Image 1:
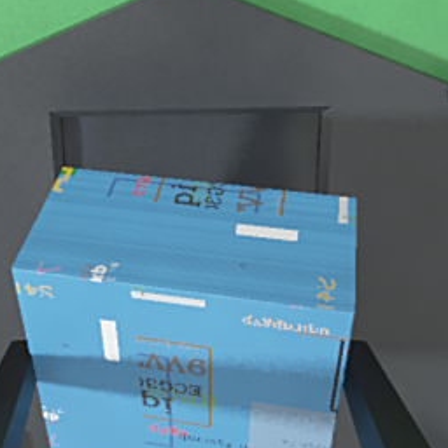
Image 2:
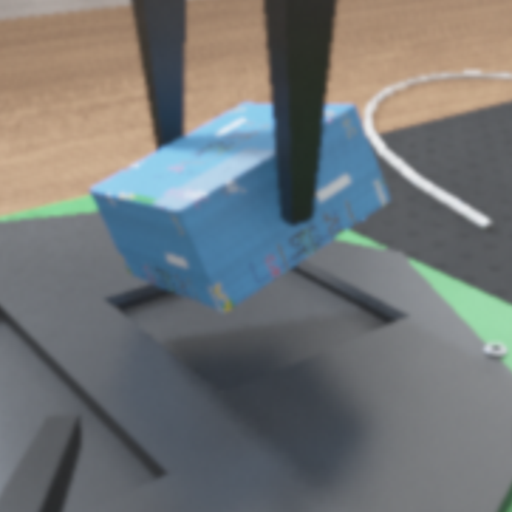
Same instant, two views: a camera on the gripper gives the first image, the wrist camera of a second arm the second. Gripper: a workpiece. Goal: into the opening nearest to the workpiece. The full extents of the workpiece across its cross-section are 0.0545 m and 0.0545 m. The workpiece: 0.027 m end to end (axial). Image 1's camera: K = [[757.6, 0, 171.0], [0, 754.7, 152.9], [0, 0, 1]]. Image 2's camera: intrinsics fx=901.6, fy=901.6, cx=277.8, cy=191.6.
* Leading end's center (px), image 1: (205, 284)
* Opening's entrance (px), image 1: (192, 235)
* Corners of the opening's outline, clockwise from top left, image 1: (58, 119), (323, 115), (311, 339), (75, 342)
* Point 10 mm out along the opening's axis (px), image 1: (193, 256)
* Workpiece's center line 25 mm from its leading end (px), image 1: (182, 385)
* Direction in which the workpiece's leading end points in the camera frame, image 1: [0.20, -0.59, 0.78]
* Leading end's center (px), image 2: (254, 239)
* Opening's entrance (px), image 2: (252, 307)
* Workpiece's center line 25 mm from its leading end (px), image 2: (219, 157)
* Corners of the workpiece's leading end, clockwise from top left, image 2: (129, 275), (276, 184), (390, 200), (225, 313)
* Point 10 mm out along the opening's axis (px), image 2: (252, 274)
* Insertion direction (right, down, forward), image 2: [0.01, 0.94, 0.35]
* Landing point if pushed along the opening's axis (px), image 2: (256, 310)
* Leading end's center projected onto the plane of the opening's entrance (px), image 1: (201, 236)
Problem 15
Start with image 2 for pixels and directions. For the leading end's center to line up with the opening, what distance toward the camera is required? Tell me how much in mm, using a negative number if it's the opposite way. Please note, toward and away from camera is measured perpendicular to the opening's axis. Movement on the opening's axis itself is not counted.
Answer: -2
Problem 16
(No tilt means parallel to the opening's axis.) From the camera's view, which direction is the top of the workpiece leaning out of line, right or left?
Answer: Left
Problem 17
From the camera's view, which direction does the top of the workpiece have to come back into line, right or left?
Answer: Right
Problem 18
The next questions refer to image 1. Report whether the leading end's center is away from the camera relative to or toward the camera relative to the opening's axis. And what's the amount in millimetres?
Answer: 0 mm
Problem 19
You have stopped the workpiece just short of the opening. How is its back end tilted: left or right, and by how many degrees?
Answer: Left, 13°
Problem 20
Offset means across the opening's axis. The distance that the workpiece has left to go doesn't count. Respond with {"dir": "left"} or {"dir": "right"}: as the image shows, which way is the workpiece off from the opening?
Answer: {"dir": "right"}
